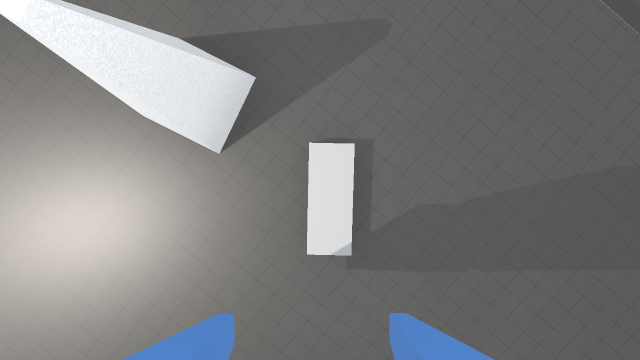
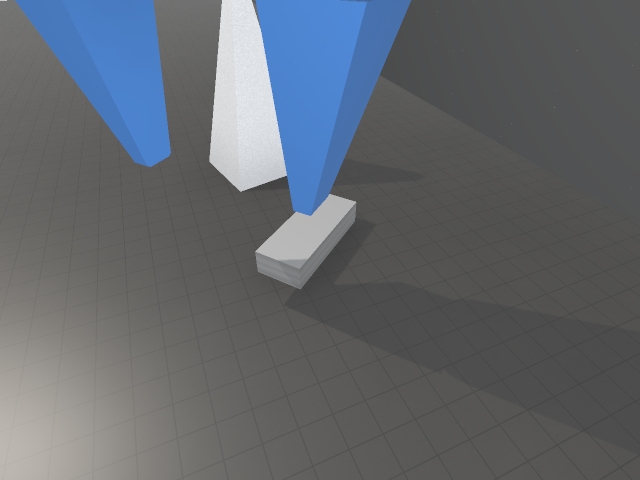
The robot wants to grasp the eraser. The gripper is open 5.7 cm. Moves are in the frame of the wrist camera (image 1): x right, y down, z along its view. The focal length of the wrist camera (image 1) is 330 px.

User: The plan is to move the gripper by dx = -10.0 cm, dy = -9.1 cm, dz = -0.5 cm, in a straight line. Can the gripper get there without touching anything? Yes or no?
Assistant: No
